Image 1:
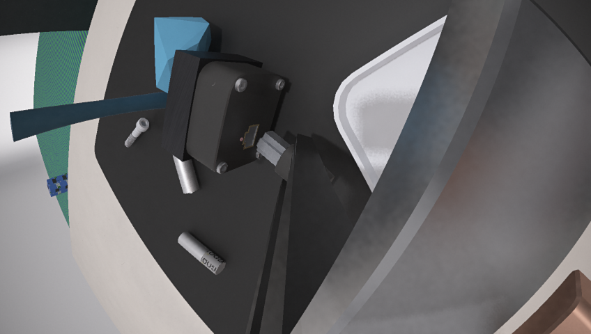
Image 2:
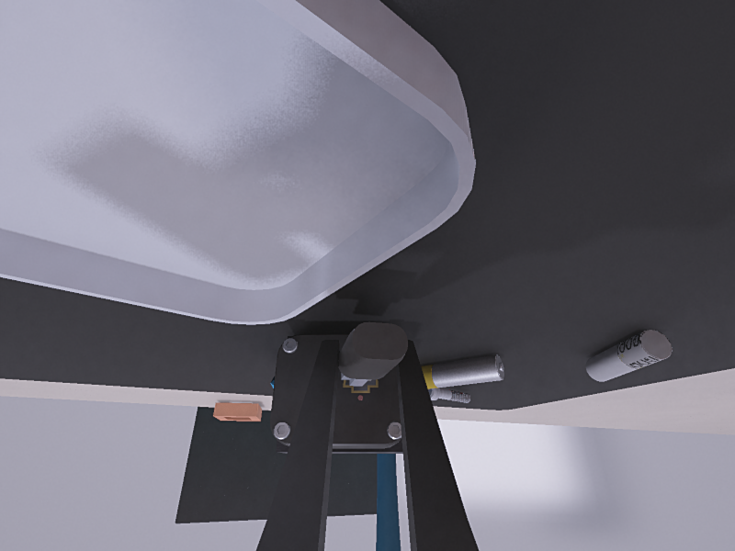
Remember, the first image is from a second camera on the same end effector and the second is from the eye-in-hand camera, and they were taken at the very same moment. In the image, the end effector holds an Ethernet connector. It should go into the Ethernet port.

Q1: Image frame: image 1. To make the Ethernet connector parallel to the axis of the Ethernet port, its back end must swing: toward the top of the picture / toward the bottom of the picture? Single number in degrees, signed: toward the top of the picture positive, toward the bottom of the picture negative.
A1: 11
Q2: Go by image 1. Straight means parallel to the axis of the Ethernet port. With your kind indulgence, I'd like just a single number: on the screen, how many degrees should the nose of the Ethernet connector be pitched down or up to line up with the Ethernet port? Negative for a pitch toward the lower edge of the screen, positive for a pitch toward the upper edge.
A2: -11°
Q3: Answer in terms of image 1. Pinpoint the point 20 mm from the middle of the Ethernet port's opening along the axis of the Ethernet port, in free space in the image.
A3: [280, 152]
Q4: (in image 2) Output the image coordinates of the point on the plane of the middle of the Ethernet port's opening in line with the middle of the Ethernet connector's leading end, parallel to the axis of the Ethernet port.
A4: [356, 376]
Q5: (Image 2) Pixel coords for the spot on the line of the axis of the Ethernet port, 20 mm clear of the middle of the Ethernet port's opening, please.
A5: [359, 364]
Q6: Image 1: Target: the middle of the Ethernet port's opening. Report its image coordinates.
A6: [251, 136]
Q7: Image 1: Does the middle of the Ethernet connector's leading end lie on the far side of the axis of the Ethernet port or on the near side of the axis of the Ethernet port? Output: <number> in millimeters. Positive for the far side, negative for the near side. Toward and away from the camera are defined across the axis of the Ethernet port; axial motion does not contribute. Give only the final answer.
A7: -0.8
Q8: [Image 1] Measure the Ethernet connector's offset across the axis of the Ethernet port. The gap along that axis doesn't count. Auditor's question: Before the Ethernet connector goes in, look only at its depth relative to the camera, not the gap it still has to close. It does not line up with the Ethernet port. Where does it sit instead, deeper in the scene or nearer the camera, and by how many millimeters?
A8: Nearer the camera, 0.8 mm
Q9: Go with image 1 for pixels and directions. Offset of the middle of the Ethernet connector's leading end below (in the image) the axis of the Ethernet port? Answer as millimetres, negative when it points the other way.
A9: -1.5
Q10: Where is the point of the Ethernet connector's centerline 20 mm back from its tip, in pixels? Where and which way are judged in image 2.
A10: [366, 358]
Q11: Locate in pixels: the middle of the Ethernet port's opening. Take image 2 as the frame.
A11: [360, 376]
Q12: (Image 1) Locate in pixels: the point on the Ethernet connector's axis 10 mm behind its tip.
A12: [277, 151]
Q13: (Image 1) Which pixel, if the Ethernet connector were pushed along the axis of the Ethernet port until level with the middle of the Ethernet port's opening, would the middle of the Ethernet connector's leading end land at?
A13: [252, 133]
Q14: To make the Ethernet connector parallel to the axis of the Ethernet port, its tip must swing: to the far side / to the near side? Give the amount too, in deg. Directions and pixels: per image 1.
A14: 5 degrees to the far side
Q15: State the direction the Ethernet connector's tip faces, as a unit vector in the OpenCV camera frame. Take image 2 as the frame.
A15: [-0.20, 0.45, 0.87]
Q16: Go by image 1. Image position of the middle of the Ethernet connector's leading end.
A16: [264, 140]
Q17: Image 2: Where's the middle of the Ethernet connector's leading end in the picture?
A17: [355, 371]
